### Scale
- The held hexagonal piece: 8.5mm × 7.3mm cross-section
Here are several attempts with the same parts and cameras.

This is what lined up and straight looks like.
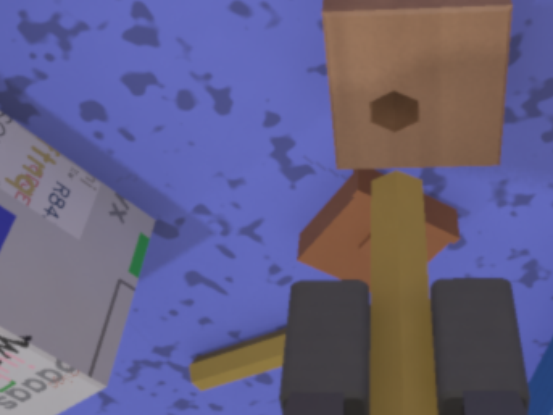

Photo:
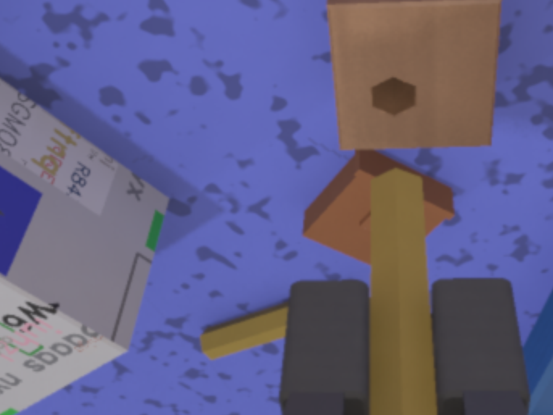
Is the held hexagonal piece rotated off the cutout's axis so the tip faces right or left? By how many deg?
0.0 deg
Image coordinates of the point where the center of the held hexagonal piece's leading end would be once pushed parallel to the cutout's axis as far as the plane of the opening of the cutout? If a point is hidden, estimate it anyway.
(393, 72)

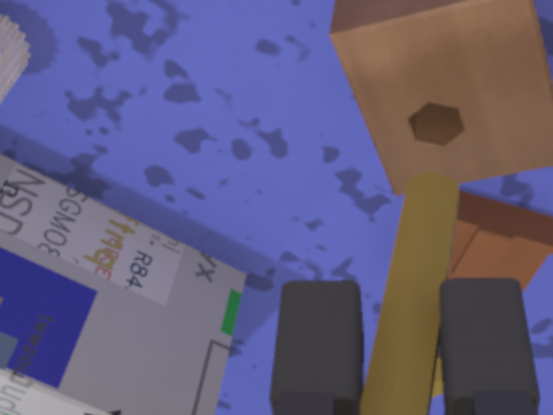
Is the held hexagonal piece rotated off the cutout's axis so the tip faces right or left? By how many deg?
right, 7.5 deg
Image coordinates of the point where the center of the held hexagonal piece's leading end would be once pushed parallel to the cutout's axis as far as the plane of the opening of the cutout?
(432, 149)

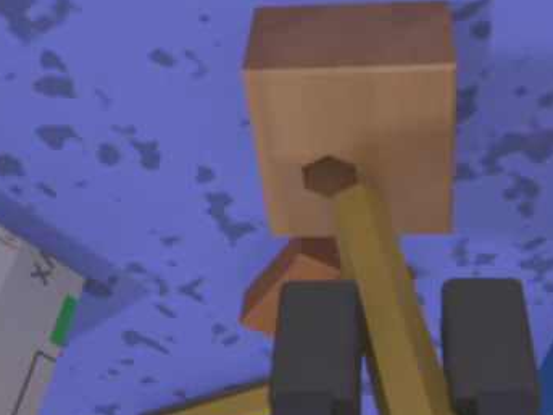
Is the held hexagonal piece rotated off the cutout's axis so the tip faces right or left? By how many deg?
left, 11.2 deg
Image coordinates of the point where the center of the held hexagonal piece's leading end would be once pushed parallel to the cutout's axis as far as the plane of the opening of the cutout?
(356, 200)

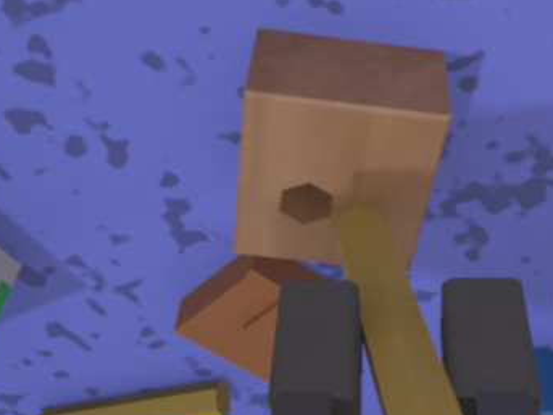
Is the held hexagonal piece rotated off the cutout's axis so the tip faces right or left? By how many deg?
left, 9.4 deg
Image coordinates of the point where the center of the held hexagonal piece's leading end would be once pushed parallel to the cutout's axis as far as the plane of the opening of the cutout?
(359, 221)

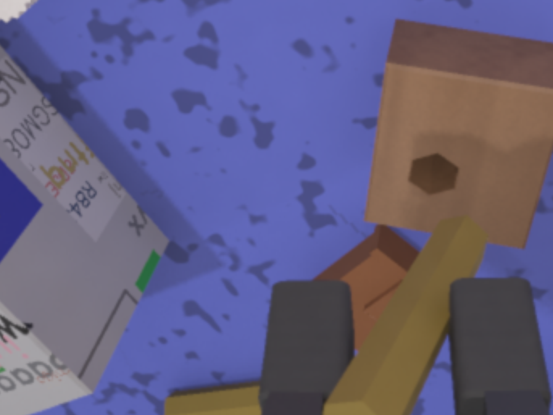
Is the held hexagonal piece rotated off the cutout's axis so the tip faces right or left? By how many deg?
right, 13.0 deg
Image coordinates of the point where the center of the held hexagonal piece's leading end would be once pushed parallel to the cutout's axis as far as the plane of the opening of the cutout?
(464, 174)

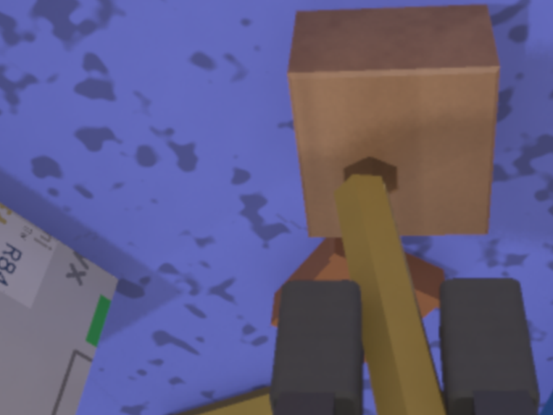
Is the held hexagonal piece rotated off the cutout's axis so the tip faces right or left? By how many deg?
left, 10.1 deg
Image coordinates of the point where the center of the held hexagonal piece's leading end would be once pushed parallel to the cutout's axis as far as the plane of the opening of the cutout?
(361, 183)
